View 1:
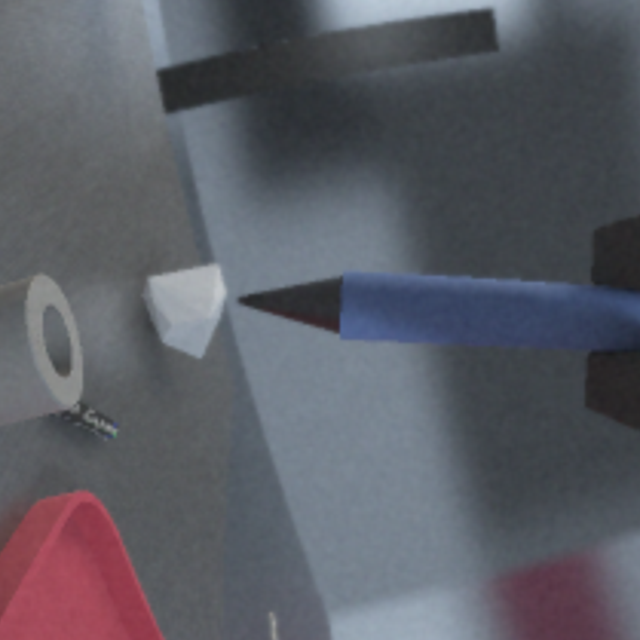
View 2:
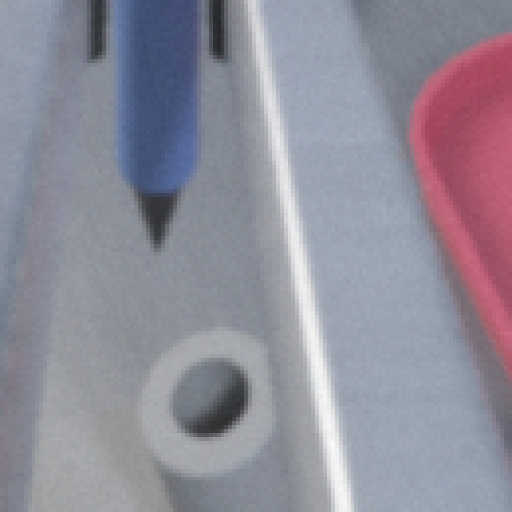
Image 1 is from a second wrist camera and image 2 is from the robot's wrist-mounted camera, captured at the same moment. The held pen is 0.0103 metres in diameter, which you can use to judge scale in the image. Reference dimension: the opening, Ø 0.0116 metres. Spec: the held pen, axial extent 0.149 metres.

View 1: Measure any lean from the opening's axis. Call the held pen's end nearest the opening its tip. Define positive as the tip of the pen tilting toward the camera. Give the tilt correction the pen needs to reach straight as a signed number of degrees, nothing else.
2
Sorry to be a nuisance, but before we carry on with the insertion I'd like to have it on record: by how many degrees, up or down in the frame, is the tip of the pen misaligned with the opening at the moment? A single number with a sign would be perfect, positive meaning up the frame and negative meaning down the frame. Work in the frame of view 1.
+15°
